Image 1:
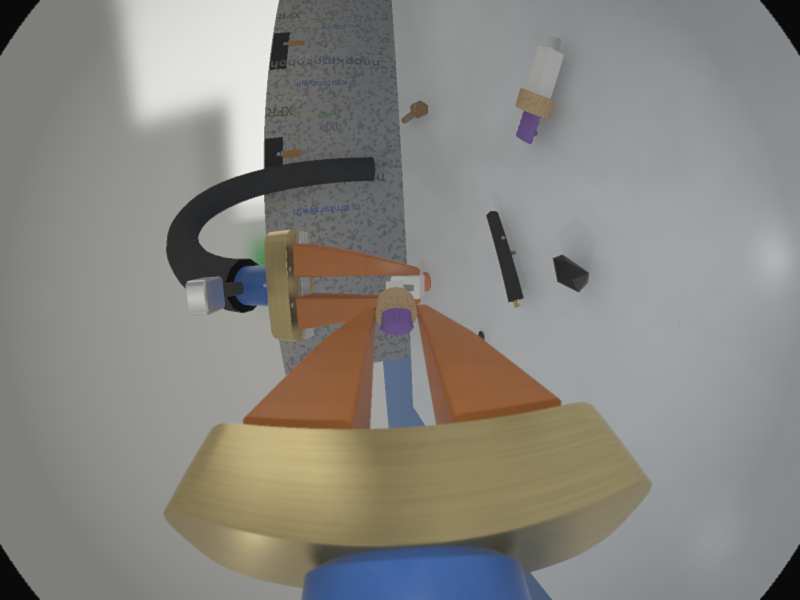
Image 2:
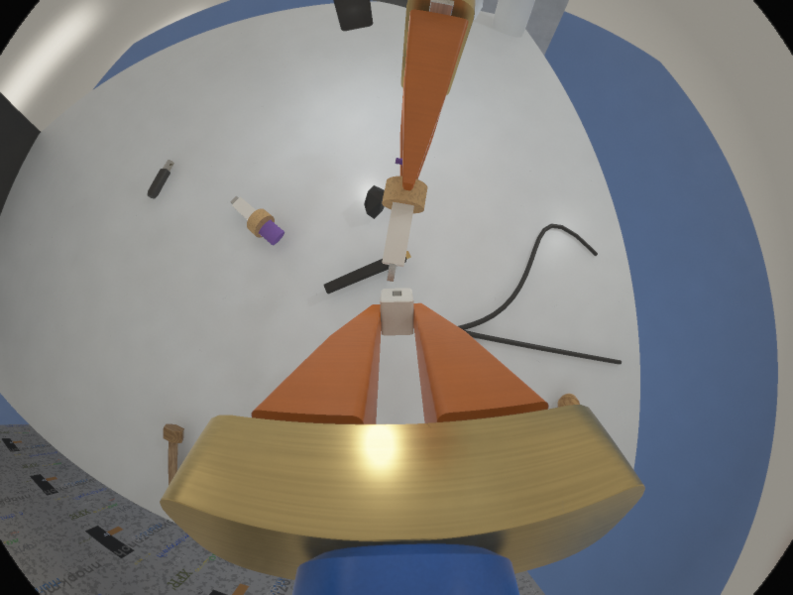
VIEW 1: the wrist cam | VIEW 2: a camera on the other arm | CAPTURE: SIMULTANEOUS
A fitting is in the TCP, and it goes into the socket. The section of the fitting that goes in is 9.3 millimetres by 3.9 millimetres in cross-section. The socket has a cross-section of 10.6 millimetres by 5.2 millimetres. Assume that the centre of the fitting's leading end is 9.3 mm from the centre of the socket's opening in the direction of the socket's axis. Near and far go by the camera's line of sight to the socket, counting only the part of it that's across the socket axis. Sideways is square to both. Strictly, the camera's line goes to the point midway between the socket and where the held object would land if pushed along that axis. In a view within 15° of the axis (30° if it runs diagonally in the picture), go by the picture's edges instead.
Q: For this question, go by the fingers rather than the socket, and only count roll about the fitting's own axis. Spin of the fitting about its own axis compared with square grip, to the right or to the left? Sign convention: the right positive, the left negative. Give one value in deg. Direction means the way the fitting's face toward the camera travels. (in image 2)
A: 0
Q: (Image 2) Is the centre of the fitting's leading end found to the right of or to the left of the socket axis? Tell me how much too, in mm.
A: 3.7 mm left
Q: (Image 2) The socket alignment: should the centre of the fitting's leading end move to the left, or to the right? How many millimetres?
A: 3.7 mm right
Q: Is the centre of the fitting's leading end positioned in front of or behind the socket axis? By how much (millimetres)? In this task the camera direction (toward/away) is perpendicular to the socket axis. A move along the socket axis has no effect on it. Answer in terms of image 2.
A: 7.5 mm in front
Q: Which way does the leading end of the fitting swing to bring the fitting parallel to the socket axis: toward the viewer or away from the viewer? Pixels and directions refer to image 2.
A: away
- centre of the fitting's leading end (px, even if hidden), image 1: [394, 284]
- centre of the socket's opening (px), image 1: [407, 288]
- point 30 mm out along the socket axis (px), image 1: [396, 293]
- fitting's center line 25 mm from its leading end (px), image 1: [395, 295]
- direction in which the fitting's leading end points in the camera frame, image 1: [-0.03, -0.35, 0.94]
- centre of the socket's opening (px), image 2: [396, 293]
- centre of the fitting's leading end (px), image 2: [390, 281]
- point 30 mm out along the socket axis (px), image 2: [395, 241]
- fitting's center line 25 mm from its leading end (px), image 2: [397, 236]
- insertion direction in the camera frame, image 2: [0.03, 0.95, 0.32]
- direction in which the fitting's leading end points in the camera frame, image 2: [-0.17, 0.99, 0.03]
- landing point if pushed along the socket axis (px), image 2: [390, 297]
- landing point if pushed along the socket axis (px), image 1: [397, 283]
